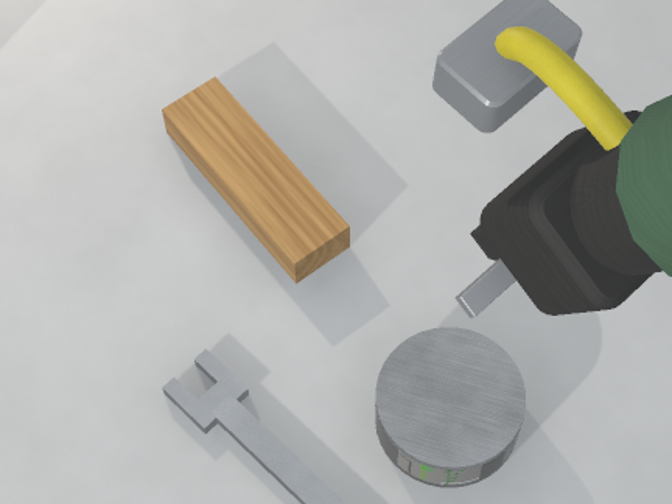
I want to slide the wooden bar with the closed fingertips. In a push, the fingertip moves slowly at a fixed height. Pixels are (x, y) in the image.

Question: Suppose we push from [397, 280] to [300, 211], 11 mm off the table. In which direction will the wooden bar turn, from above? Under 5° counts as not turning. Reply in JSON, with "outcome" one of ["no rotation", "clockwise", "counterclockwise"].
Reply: {"outcome": "no rotation"}
